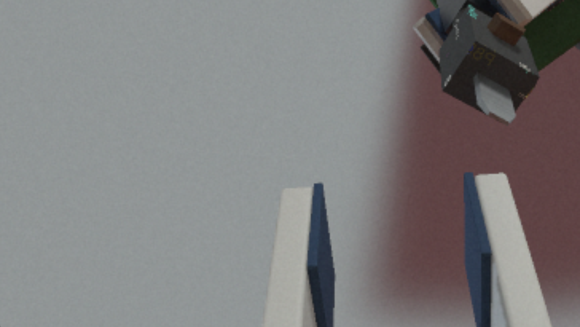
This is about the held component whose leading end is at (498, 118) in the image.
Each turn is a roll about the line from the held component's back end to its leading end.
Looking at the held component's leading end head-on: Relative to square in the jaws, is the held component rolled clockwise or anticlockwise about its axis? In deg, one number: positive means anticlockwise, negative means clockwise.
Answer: 17
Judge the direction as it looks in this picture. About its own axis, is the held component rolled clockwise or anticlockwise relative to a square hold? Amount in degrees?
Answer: Anticlockwise, 17°
